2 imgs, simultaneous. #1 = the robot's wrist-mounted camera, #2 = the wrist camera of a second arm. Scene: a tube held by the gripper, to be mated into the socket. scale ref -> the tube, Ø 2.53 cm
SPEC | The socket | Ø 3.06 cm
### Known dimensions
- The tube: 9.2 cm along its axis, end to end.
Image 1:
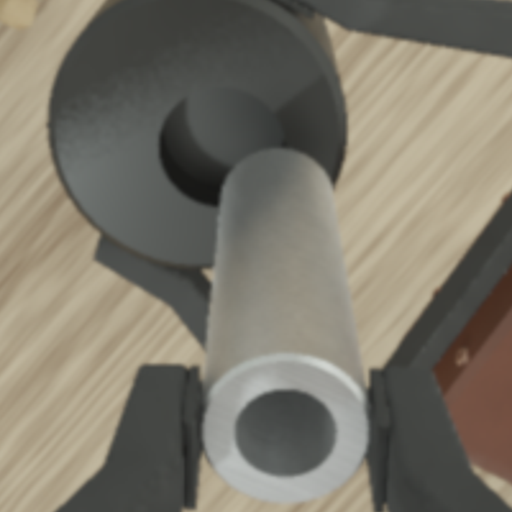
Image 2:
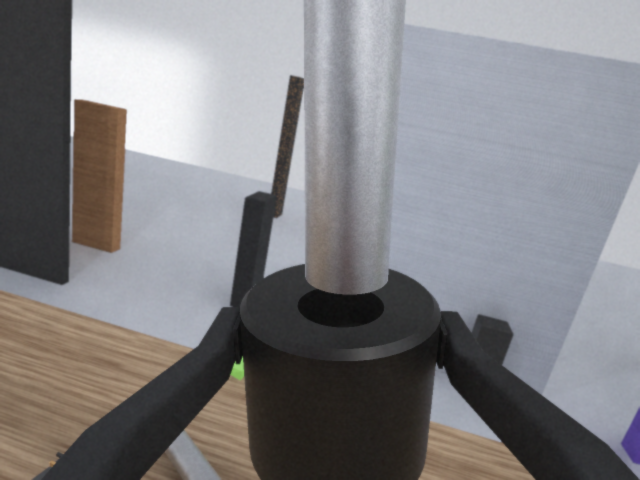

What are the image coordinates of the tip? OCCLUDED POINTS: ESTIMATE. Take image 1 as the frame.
[277, 201]

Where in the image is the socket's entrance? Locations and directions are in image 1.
[221, 148]

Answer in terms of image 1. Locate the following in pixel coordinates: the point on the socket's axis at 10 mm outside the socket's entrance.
[219, 162]

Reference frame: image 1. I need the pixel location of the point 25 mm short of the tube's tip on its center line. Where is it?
[278, 246]

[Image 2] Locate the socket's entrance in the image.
[340, 304]

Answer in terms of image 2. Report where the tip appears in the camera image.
[346, 275]

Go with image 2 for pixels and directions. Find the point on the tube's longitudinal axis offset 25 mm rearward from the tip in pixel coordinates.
[348, 196]

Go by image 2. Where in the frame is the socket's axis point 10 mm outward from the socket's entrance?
[341, 278]

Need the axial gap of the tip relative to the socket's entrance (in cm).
1.78 cm

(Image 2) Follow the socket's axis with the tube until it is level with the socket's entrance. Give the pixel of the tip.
[345, 326]

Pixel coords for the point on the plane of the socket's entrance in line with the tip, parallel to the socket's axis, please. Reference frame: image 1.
[276, 174]

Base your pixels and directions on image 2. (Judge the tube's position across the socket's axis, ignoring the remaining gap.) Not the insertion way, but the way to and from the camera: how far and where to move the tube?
14.7 mm farther from the camera

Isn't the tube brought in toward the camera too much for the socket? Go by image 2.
Yes
